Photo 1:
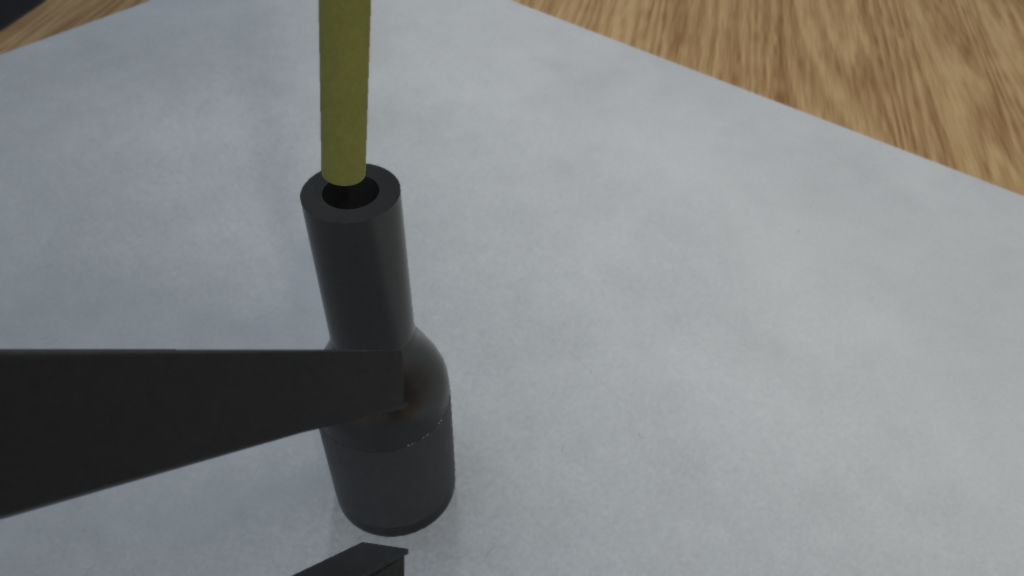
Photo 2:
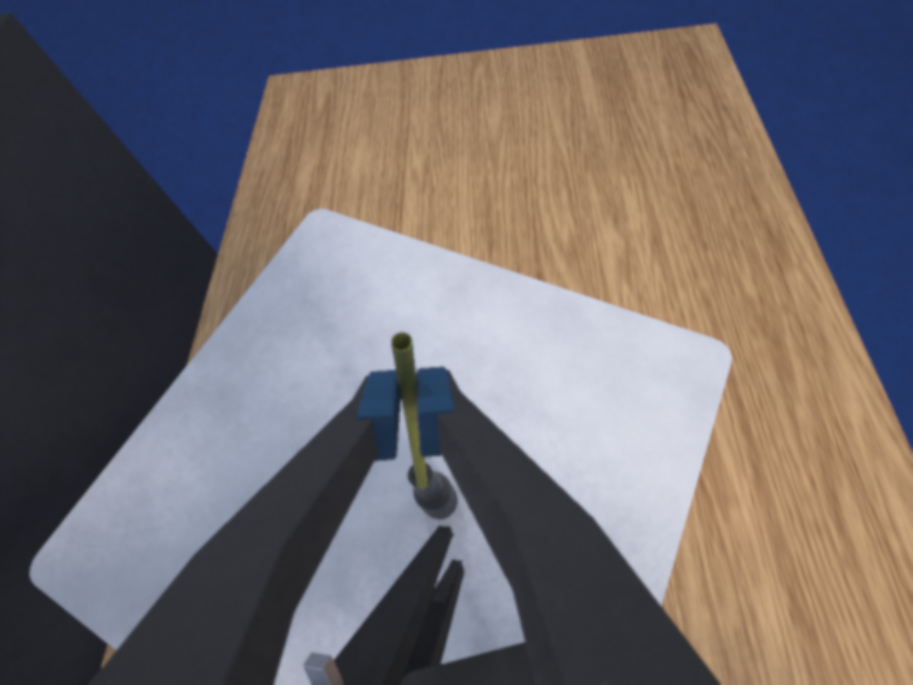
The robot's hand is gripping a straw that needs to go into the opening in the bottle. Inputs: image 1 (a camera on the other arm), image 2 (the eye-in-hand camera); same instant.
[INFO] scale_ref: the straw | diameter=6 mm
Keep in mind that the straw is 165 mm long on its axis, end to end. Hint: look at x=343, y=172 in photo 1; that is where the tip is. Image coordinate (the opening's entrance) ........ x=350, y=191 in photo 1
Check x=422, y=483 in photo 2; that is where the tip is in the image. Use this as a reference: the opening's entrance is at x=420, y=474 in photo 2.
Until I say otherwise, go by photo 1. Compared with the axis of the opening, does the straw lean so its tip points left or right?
left

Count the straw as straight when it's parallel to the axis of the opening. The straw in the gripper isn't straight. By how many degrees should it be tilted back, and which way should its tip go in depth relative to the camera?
3°, tip toward the camera

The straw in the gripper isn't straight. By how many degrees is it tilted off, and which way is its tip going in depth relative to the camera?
3°, tip away from the camera

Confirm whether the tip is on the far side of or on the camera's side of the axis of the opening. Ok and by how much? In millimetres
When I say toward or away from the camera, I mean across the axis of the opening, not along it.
camera's side, 8.3 mm

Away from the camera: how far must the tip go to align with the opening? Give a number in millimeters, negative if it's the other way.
+8.3
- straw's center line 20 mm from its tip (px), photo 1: x=344, y=40
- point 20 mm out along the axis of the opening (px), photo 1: x=332, y=74
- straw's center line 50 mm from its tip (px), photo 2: x=418, y=459
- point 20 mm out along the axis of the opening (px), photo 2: x=413, y=466
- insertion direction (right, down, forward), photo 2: [0.11, 0.47, 0.87]
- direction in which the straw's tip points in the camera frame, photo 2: [-0.03, 0.49, 0.87]
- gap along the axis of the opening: 9.6 mm
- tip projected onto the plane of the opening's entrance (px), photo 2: x=425, y=487
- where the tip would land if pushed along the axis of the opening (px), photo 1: x=352, y=225

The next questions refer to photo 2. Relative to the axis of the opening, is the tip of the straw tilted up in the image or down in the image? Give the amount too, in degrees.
down, 1°

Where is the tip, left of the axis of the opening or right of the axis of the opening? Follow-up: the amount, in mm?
right, 3.2 mm

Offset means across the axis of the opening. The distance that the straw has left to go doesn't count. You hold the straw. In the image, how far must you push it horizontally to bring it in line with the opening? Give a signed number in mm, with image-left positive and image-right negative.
+3.2 mm
